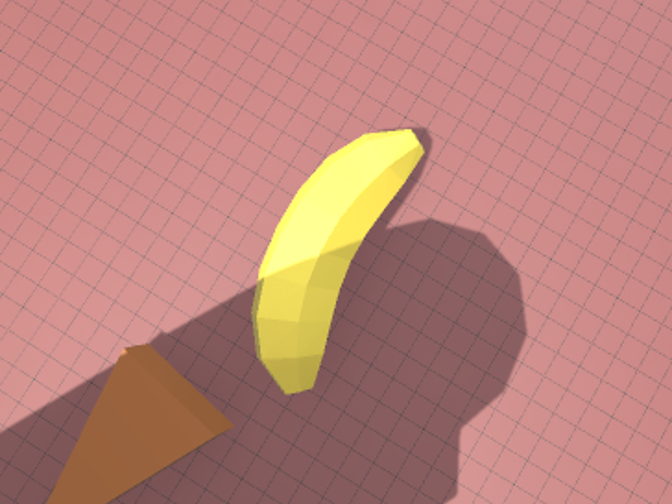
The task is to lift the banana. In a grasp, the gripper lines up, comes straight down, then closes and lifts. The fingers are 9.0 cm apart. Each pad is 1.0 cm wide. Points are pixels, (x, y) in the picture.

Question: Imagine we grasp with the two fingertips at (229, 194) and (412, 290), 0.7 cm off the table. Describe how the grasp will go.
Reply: It's held firmly, and lifts cleanly.
